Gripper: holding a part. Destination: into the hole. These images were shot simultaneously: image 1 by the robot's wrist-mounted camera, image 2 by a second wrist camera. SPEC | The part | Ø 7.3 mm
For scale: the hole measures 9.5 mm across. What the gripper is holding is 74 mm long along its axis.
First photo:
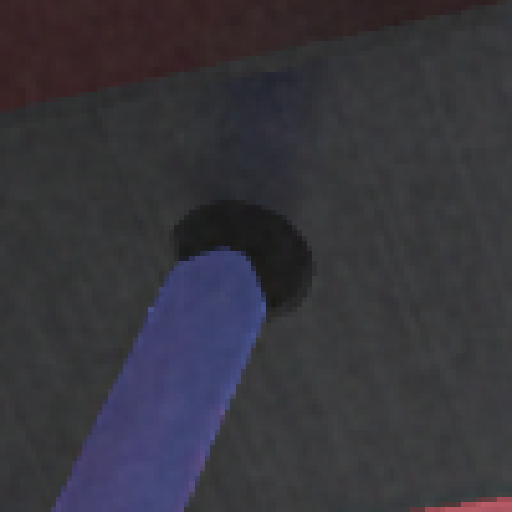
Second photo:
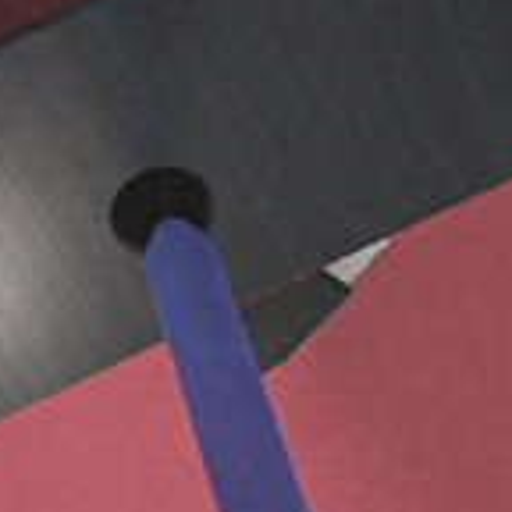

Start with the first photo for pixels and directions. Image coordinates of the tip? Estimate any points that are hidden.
(227, 271)
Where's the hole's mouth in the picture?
(239, 262)
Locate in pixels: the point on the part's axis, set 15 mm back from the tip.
(177, 383)
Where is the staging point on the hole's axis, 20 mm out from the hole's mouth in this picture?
(186, 434)
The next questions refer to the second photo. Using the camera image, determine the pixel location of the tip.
(171, 233)
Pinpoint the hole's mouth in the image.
(162, 212)
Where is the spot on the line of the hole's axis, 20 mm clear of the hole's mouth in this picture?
(193, 329)
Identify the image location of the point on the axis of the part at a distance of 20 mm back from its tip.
(214, 364)
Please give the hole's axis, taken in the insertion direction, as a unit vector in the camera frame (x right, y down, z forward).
[-0.23, -0.52, 0.82]
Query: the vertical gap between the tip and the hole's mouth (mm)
3
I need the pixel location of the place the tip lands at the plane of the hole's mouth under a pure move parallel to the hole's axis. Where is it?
(167, 219)
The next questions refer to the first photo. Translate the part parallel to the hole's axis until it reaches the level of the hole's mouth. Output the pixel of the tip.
(234, 251)
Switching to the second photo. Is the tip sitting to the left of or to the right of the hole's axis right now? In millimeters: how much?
0 mm
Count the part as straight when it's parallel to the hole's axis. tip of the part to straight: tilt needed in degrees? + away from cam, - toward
+5°
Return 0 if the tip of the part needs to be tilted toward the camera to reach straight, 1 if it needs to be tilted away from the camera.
1
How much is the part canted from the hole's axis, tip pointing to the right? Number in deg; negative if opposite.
-2
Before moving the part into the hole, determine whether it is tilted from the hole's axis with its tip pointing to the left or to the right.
Left
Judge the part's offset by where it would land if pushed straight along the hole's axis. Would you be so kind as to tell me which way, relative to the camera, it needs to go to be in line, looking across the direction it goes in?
Toward the camera
